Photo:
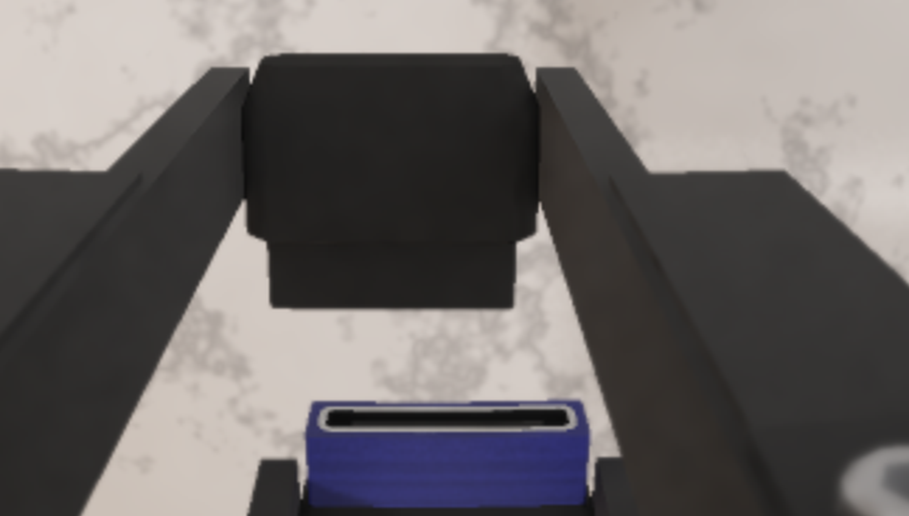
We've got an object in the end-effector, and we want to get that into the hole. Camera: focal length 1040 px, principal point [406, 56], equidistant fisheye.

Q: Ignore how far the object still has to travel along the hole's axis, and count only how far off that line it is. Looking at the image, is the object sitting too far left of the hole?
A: Yes
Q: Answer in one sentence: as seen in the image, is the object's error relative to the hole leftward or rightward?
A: Its error is leftward.
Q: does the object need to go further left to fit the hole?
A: no
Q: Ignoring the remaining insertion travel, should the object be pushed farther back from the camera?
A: No.
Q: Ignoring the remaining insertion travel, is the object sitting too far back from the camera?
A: Yes.
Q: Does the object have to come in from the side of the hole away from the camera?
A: Yes
